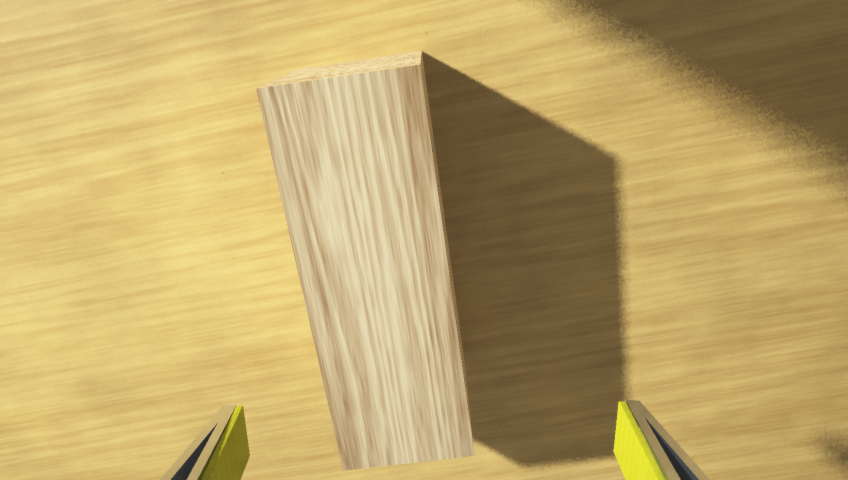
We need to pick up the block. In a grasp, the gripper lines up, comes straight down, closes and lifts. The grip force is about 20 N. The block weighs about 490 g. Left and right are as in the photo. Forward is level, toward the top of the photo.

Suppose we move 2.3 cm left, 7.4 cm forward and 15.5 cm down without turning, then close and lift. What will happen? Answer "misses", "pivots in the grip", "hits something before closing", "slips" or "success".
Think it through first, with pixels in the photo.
Open fingertips: (275, 31) and (468, 28)
Their height above the table: 4.7 cm
Way in: clear.
Between the pads: nothing. They close 0.5 cm to the side of it.
Answer: misses
